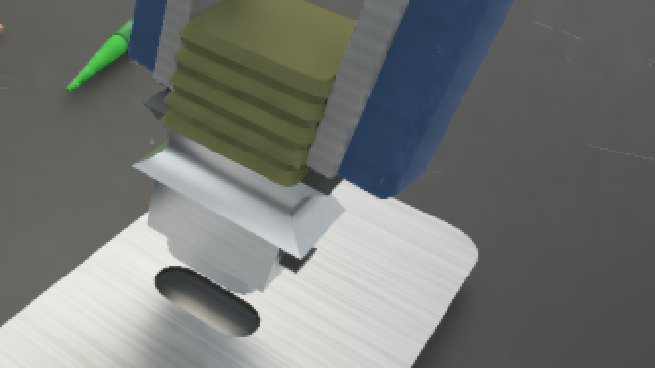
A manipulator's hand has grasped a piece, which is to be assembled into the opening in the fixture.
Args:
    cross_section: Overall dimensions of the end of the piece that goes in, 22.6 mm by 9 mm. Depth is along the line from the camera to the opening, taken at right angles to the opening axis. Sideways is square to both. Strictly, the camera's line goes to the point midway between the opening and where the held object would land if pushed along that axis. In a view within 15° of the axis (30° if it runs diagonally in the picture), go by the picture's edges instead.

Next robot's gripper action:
It's lined up and straight, so guide it straight in.

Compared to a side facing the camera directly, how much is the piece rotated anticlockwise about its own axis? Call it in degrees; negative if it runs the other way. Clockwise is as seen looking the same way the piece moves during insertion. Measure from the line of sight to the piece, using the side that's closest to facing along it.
-20

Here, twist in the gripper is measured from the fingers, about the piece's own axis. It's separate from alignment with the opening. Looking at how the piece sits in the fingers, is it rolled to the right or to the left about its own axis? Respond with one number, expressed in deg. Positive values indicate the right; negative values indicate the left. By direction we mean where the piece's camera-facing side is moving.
7
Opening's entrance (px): (206, 299)
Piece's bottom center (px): (212, 264)
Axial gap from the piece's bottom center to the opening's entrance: 10.4 mm
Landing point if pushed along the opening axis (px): (202, 297)
